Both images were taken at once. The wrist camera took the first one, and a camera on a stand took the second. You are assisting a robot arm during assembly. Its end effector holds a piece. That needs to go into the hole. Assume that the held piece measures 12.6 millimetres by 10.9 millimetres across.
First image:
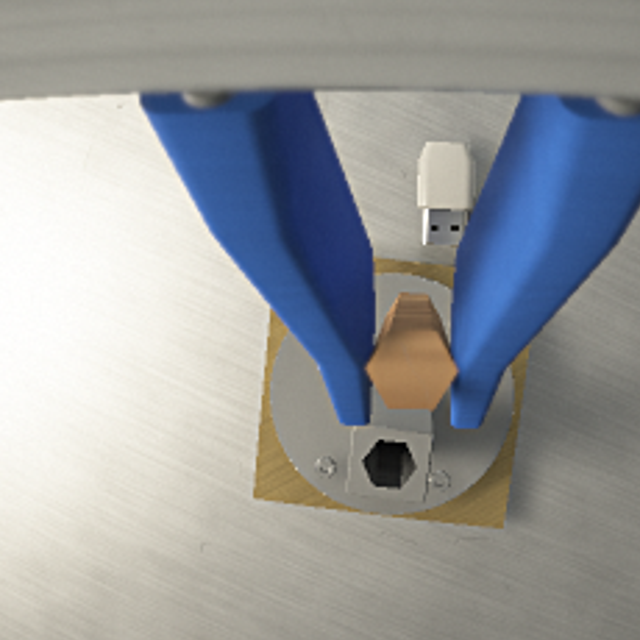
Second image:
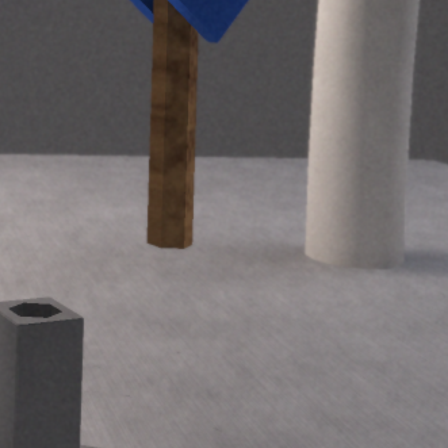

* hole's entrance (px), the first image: (389, 464)
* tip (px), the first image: (413, 316)
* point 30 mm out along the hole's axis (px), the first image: (385, 498)
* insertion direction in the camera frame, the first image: [0.05, -0.10, 0.99]
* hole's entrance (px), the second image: (35, 310)
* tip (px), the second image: (169, 243)
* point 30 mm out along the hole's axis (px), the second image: (38, 194)
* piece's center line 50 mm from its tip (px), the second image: (174, 62)
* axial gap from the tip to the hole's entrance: 14.9 mm
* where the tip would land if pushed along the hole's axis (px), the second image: (168, 298)
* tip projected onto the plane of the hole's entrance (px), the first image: (413, 311)
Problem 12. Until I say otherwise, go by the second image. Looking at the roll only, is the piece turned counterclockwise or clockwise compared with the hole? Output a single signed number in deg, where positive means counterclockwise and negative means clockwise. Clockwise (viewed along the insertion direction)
+5
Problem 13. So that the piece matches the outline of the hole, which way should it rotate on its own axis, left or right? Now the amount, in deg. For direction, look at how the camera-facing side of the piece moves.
left, 5 degrees
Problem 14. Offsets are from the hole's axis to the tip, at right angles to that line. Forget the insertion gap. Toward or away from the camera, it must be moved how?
Toward the camera
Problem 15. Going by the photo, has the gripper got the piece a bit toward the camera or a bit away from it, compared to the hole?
A bit away from the camera, 18.6 mm.
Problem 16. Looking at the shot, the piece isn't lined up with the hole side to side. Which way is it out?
Right
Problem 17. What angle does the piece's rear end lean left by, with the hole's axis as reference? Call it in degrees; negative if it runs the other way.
0
